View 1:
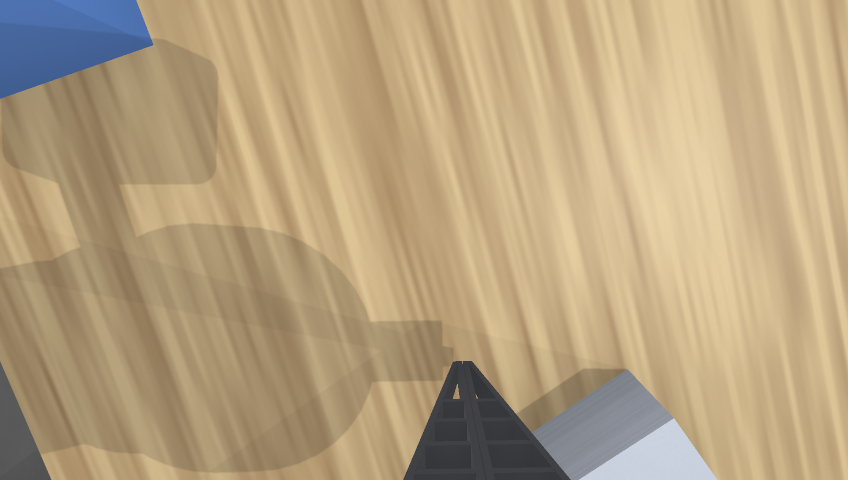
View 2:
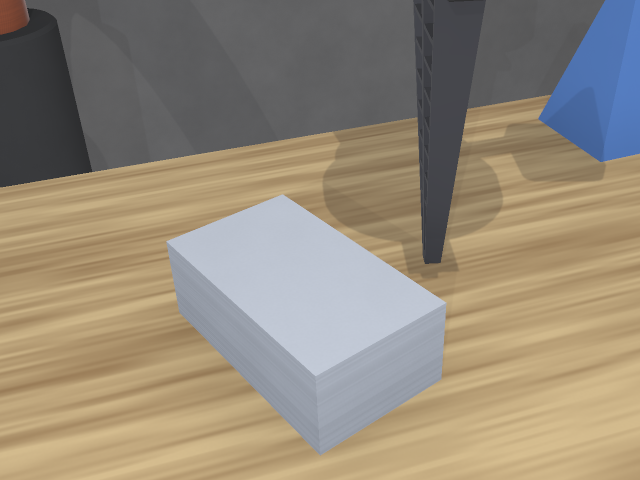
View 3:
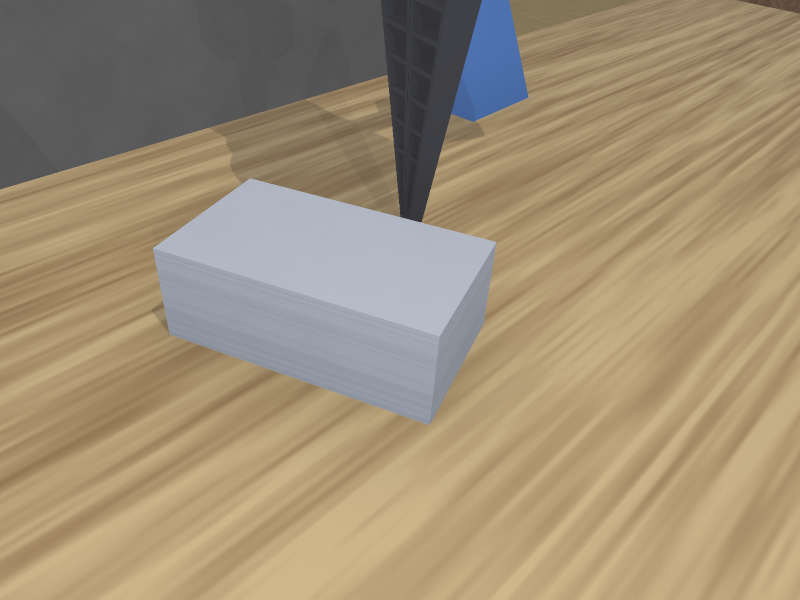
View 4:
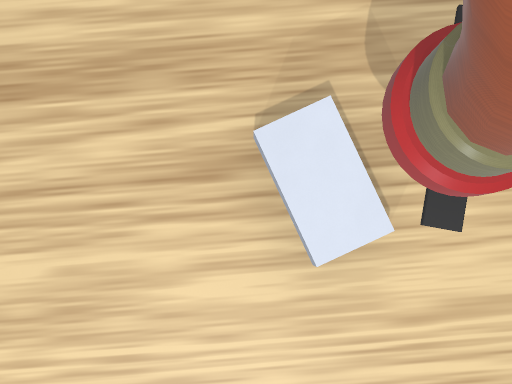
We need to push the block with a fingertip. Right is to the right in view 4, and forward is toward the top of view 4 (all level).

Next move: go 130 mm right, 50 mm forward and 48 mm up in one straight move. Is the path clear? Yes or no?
Yes
